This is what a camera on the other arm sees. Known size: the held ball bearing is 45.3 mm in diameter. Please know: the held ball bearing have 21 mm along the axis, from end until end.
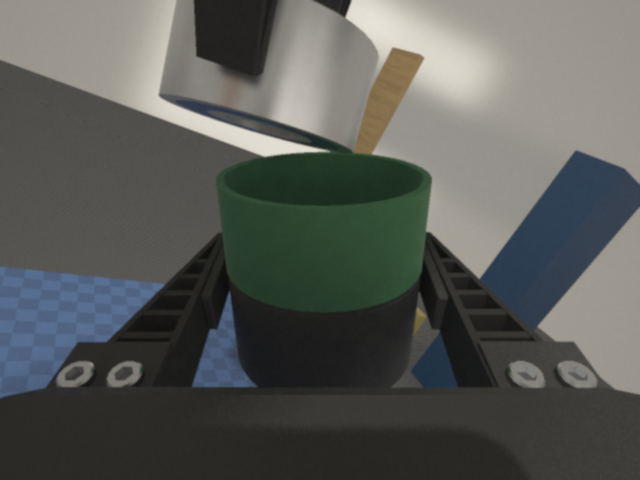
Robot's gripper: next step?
Swing the held ball bearing's tail end 17 deg left and 14 deg closer to the camera, pivoting on its leading end. Move the held ball bearing 14.5 mm right and 4.6 mm closer to the camera. Then guide it straight in.

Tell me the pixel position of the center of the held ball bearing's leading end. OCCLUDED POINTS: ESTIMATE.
(260, 127)

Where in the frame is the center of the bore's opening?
(323, 173)

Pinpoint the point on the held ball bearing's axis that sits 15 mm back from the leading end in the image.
(276, 62)

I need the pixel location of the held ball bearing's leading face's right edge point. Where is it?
(351, 153)

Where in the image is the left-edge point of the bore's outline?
(226, 175)

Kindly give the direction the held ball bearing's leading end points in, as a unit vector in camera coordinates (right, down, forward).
[-0.26, 0.95, 0.16]

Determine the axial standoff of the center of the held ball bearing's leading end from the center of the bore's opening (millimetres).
10.2

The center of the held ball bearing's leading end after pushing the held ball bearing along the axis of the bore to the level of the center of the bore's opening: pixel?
(263, 169)

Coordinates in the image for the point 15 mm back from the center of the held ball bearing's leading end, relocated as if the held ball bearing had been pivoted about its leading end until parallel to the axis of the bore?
(255, 57)
